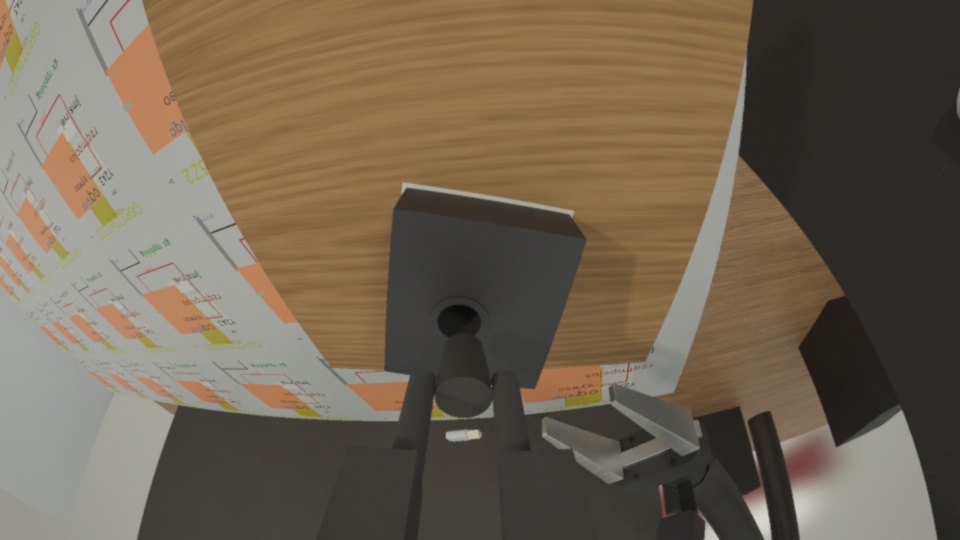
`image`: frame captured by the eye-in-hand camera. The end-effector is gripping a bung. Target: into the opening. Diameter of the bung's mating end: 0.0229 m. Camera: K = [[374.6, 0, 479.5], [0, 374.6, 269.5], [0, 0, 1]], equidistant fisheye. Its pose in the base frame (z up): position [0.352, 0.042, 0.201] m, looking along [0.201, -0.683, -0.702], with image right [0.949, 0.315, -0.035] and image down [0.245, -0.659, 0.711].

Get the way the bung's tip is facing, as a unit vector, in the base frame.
[0.05, -0.36, -0.93]

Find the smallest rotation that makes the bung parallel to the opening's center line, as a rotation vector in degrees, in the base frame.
[4, 0, 0]

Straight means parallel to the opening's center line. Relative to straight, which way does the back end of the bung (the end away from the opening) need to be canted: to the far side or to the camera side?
Far side

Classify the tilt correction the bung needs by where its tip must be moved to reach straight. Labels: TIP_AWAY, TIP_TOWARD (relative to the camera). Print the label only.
TIP_TOWARD

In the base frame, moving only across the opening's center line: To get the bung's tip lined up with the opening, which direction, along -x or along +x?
-x

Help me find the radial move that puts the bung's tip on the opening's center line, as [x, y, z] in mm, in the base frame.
[-3.3, 1.6, -0.7]

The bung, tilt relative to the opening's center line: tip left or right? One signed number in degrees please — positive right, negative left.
-1

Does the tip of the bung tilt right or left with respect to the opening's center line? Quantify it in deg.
1° left

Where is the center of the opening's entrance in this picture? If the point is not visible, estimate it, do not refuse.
[459, 322]

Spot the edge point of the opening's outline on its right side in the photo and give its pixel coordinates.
[481, 323]

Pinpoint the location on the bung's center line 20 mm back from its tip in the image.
[463, 375]

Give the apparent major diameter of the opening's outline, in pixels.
44

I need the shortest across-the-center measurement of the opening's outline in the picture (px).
35

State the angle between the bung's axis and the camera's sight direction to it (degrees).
36

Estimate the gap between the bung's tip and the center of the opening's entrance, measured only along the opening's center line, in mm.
19.0

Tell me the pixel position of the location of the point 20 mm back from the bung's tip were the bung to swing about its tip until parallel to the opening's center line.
[462, 378]
